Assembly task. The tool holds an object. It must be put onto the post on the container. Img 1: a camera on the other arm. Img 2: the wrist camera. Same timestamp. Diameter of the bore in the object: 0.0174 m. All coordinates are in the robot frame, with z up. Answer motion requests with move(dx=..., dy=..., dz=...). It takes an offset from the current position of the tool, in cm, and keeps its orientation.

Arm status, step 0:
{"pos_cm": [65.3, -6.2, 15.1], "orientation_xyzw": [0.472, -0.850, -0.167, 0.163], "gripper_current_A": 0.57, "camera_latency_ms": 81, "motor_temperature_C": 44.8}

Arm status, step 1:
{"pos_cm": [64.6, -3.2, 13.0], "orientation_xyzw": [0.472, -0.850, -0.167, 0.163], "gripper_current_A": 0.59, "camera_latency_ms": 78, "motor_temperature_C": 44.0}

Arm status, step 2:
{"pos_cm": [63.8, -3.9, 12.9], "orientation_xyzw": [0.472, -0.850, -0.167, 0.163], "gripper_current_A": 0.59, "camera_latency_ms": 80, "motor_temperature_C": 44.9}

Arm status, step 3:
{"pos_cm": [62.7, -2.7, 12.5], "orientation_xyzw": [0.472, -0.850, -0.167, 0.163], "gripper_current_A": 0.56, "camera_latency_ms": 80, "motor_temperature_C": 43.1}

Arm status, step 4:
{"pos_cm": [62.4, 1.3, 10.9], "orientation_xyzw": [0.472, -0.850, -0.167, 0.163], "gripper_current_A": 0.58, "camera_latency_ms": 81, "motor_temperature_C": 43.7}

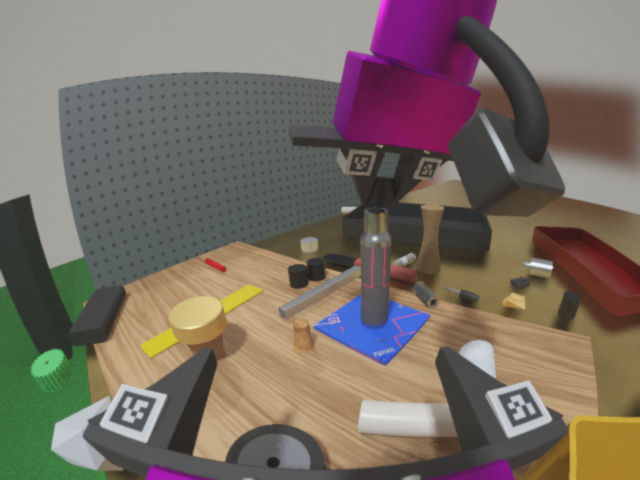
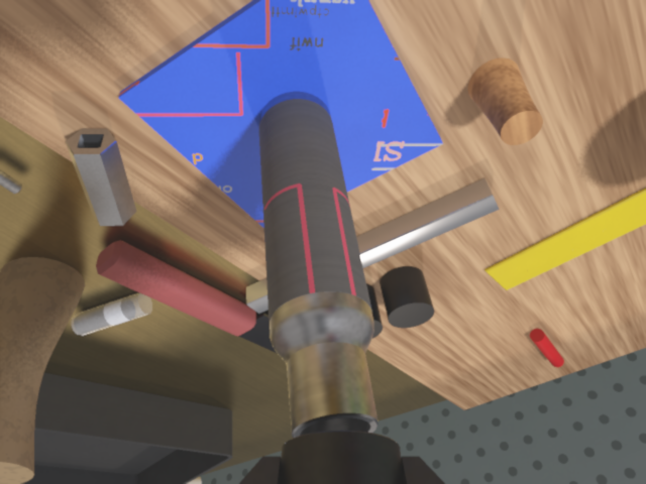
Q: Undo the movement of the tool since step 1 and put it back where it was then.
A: move(dx=2.2, dy=-4.5, dz=2.1)
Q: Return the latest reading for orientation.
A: [0.472, -0.850, -0.167, 0.163]
